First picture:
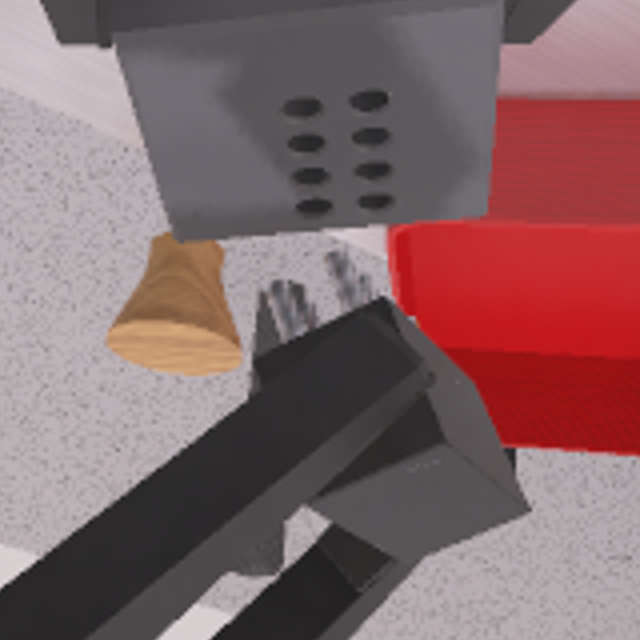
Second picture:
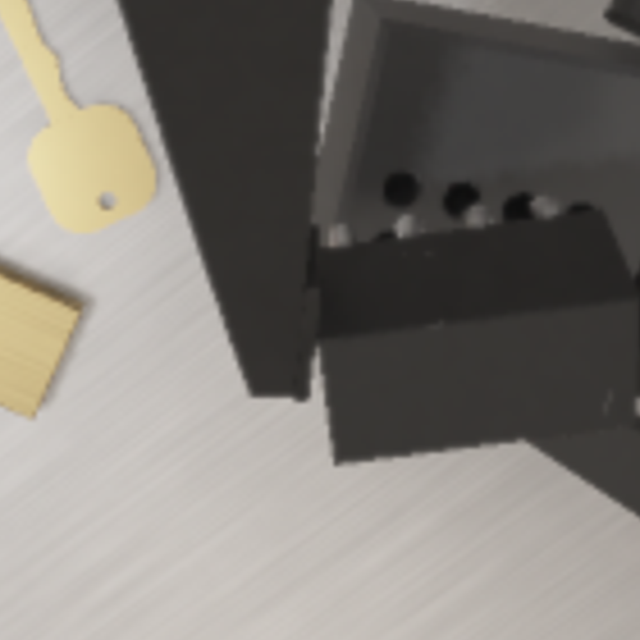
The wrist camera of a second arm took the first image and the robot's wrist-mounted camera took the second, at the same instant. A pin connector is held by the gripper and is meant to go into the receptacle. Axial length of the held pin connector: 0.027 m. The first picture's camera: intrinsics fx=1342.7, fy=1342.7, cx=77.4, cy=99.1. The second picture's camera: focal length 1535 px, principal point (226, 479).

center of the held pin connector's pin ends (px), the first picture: (342, 305)
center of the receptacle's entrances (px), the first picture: (340, 159)
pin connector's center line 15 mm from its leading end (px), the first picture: (385, 412)
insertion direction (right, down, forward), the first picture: [0.01, -0.82, 0.57]
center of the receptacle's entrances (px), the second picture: (484, 236)
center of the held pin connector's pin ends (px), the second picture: (444, 249)
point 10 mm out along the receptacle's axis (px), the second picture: (501, 259)
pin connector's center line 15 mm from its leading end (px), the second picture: (464, 320)
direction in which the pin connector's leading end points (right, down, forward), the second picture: [-0.03, -0.64, 0.77]
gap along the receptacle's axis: 15.9 mm
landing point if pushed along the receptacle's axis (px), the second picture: (421, 212)
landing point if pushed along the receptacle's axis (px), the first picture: (331, 196)
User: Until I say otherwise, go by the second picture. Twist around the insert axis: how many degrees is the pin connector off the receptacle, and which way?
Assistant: 19°, counterclockwise
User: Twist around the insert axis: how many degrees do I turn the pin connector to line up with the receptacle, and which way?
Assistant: 19°, clockwise
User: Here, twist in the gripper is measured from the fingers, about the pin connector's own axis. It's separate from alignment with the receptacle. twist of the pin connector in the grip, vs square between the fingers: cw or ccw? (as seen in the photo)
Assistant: ccw
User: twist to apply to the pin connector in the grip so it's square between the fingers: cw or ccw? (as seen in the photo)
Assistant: cw
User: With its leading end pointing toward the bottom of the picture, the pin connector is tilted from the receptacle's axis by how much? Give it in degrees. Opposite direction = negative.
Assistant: -14
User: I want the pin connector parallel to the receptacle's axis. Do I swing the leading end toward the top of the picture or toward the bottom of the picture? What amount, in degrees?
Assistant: 14 degrees down
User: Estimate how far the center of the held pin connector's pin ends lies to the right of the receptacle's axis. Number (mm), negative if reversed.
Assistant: -8.4
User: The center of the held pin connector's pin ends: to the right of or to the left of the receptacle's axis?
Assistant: left
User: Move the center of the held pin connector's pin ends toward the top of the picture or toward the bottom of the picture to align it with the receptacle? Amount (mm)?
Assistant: 3.2 mm down
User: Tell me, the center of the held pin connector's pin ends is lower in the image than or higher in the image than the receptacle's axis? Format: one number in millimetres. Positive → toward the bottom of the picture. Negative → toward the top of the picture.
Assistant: -3.2
